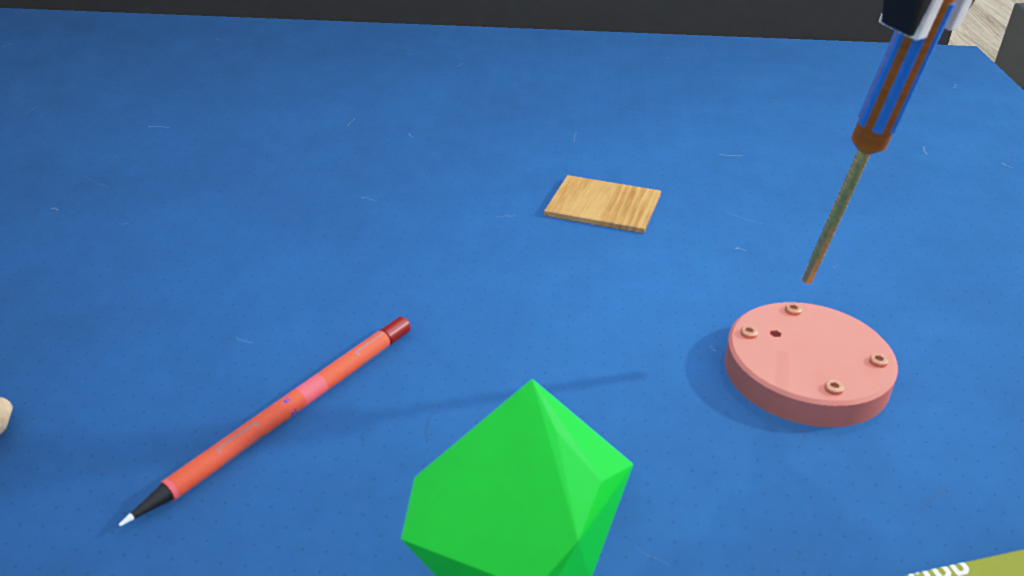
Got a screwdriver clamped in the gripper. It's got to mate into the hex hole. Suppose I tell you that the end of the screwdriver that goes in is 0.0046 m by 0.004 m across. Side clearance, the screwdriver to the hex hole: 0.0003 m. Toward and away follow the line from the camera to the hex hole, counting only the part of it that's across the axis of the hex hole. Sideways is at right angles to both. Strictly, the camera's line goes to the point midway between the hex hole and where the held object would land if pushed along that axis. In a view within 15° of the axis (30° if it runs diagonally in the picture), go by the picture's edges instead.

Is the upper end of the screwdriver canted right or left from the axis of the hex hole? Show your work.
Tip at [806, 281]
50 mm back along its center line: [854, 173]
If it were straight, that would be at [835, 165]
The difference has a component of 20.6 px right
At about 2.99 px/mm, that's 20.6 / 2.99 = 6.9 mm
Its upper end leans asin(6.9 / 50) = 8° that way, so its tip points left
Answer: Right
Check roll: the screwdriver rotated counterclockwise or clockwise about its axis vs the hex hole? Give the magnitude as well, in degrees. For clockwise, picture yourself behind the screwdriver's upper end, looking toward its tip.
Can't tell exactly from this view: probably between 24 degrees clockwise and 12 degrees counterclockwise. I'd look again from closer, or from another side.
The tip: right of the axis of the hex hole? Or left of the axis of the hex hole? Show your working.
Tip at [806, 281], hex hole at [775, 333]
Gap along the axis ≈ 28.0 mm
Pushed straight in, it lands at [792, 337]
Its miss has a component of 17.3 px right
Scale that way ≈ 2.56 px/mm
Offset = 17.3 / 2.56 = 6.8 mm
Answer: Right
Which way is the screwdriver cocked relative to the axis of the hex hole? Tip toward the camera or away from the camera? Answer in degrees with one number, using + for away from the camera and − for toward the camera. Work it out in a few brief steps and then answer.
Tip at [806, 281]
50 mm back along its center line: [854, 173]
If it were straight, that would be at [835, 165]
The difference has a component of 3.6 px toward the camera
At about 1.19 px/mm, that's 3.6 / 1.19 = 3.0 mm
Its upper end leans asin(3.0 / 50) = 3° that way, so its tip points away from the camera
Answer: 3
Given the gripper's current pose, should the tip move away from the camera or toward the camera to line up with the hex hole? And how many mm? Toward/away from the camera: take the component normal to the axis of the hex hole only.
0.0 mm
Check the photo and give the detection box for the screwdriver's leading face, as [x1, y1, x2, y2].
[801, 277, 811, 284]
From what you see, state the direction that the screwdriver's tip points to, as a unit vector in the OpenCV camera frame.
[-0.11, 0.75, 0.65]
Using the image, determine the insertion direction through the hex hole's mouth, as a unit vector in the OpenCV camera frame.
[-0.01, 0.82, 0.57]
